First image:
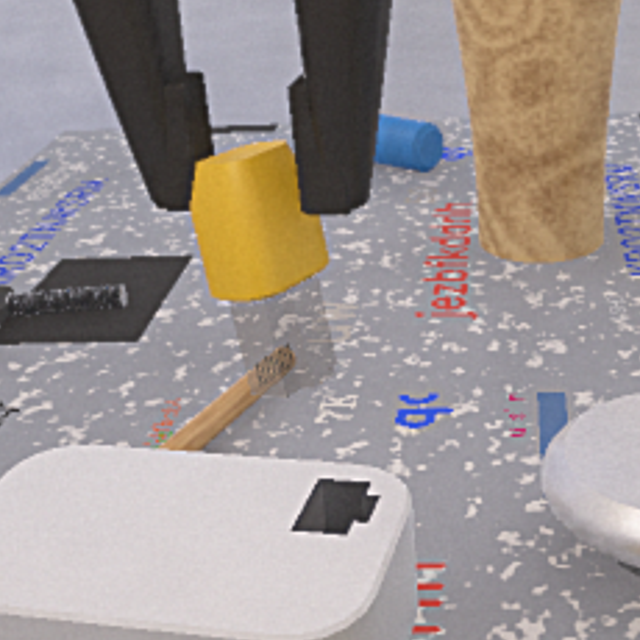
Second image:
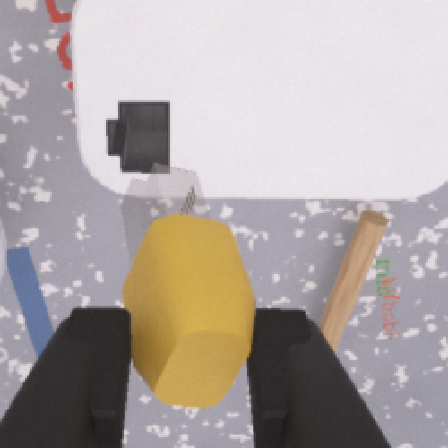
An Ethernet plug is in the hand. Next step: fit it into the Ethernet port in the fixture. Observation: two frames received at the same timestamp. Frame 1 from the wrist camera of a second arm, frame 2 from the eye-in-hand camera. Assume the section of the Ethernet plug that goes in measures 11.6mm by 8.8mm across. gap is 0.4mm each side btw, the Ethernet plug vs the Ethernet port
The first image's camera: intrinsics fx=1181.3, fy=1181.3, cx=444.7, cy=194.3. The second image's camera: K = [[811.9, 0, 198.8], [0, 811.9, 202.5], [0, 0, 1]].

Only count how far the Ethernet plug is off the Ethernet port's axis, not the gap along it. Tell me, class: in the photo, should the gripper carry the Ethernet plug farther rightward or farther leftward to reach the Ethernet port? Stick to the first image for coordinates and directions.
It should carry it farther rightward.
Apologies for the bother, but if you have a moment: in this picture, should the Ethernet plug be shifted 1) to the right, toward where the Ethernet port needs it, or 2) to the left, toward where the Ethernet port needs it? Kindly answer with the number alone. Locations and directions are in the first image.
1
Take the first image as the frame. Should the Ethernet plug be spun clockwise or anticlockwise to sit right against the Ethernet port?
anticlockwise
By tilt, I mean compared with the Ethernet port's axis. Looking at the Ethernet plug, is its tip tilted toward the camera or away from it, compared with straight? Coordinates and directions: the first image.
toward
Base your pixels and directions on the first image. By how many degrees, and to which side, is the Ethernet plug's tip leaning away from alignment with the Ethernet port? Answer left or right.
7.2 degrees, right
